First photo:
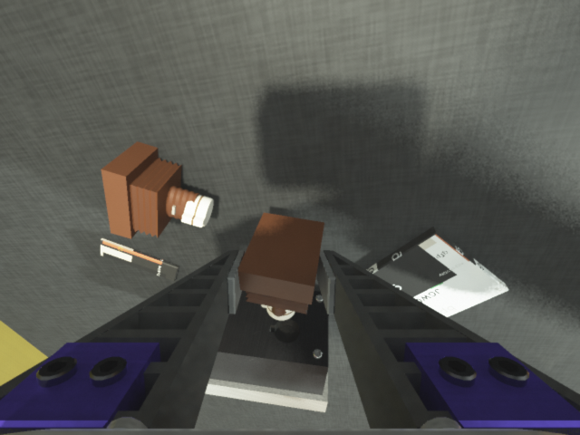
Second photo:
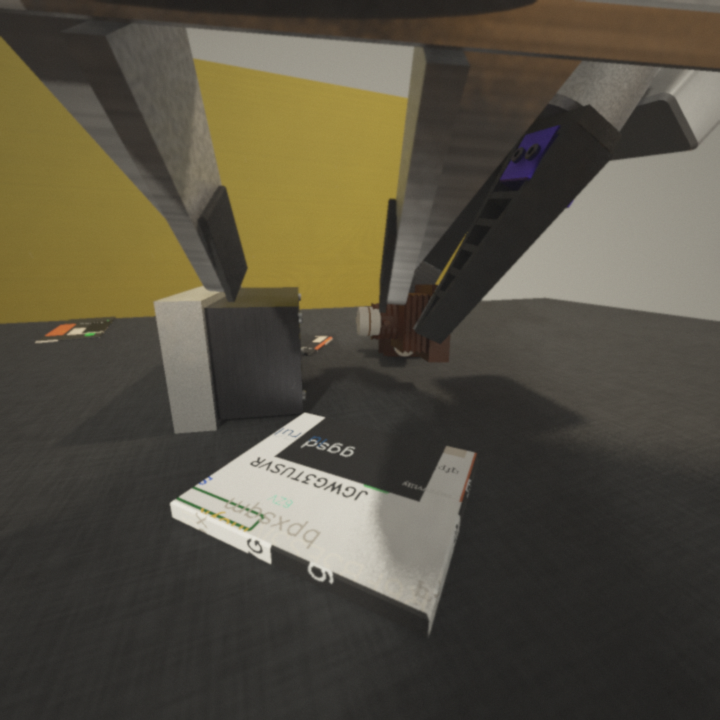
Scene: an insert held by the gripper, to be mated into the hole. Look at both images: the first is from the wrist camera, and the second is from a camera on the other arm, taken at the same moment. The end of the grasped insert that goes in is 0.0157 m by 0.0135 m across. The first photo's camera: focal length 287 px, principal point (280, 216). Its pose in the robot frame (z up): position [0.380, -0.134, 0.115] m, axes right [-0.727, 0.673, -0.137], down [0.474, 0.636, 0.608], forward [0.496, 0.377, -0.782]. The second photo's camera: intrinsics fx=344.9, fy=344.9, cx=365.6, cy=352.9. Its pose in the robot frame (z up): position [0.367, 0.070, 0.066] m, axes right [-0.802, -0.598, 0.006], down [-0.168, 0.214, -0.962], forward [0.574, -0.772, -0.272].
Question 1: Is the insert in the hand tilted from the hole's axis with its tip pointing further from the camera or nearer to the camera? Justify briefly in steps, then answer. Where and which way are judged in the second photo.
If it were straight, the insert would be seen about 99° from end-on
It's seen about 97° from end-on
Its rear end leans 99 - 97 = 2° nearer to the camera, so its tip points further from the camera
Final answer: further

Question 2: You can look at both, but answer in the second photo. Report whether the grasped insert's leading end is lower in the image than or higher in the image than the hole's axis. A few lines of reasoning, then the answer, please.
Tip at (358, 321), hole at (299, 335)
Gap along the axis ≈ 27.1 mm
Pushed straight in, it lands at (299, 323)
Its miss has a component of 12.2 px toward the top of the picture
Scale that way ≈ 2.22 px/mm
Offset = 12.2 / 2.22 = 5.5 mm
Final answer: higher

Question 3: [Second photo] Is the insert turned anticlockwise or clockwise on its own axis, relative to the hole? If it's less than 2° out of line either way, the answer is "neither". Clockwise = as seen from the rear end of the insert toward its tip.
clockwise

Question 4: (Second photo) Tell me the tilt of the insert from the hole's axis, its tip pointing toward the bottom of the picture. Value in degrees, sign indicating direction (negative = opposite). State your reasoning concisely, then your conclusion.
Tip at (358, 321)
20 mm back along its center line: (400, 321)
If it were straight, that would be at (399, 320)
The difference has a component of 1.0 px toward the bottom of the picture
At about 2.1 px/mm, that's 1.0 / 2.1 = 0.5 mm
Its rear end leans asin(0.5 / 20) = 1° that way, so its tip points toward the top of the picture
Final answer: -1

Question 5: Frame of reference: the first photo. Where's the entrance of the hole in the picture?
(286, 330)

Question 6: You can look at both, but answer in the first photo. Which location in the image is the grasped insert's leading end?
(281, 308)

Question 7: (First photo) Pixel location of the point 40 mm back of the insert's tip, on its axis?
(285, 244)

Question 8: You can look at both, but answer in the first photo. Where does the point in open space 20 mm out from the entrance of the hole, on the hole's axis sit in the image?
(287, 308)

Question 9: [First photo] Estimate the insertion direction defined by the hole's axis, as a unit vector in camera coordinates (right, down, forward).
[0.00, 0.79, 0.61]

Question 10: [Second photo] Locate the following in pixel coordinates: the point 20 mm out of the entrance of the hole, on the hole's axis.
(343, 333)

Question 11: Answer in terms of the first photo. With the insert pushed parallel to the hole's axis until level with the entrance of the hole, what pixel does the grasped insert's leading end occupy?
(281, 338)

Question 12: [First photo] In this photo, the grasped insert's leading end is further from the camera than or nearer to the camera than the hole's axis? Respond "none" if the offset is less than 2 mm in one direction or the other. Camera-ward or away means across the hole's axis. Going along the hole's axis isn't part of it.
nearer

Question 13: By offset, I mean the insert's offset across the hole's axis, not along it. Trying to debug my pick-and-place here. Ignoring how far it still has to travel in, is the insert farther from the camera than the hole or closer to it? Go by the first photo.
Closer
